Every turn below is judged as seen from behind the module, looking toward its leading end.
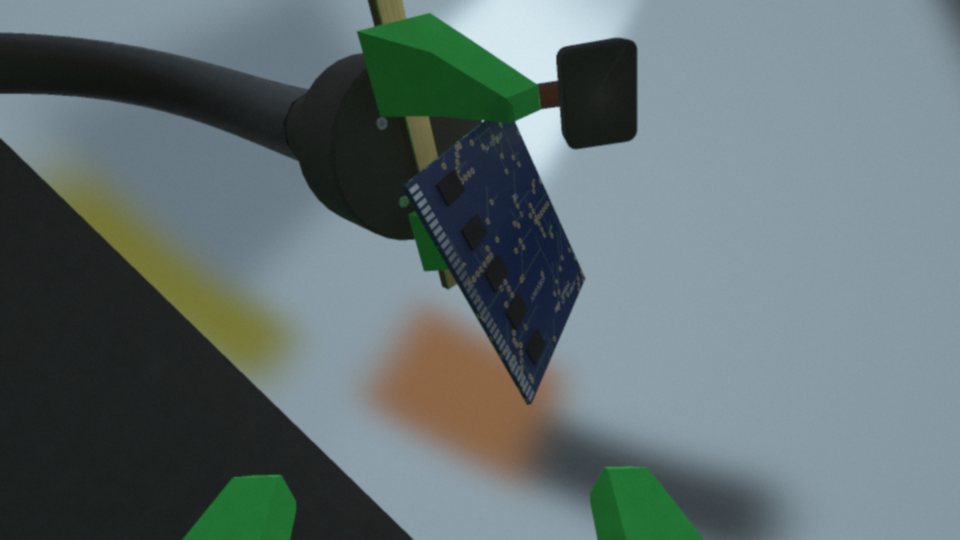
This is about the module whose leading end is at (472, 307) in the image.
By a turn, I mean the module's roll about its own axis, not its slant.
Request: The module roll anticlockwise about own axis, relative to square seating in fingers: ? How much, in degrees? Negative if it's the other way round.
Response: -19
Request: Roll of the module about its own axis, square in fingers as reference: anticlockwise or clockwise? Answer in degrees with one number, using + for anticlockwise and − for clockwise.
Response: -19
